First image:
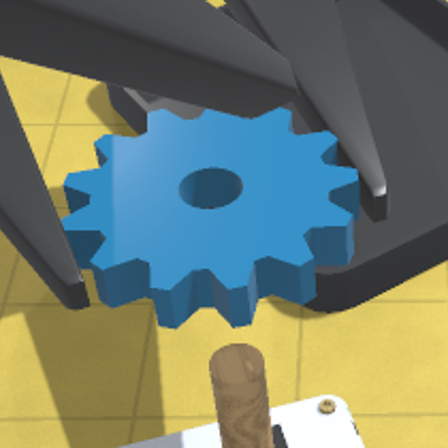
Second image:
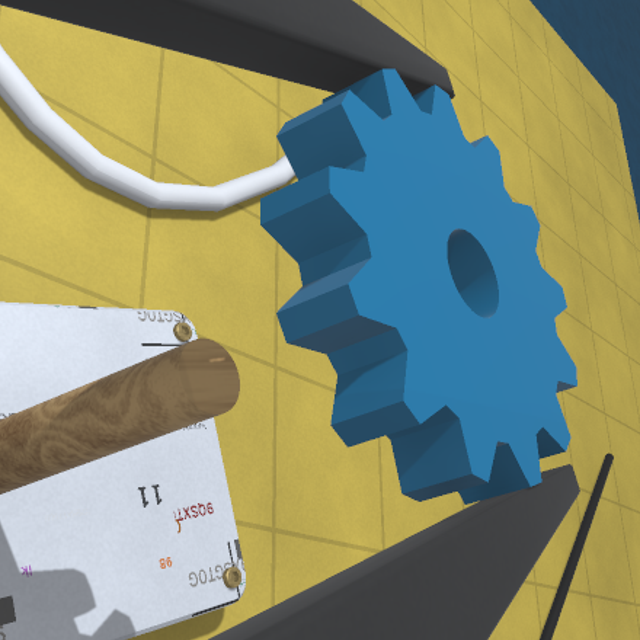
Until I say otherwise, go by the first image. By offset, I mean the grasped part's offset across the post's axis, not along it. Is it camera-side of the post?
No.
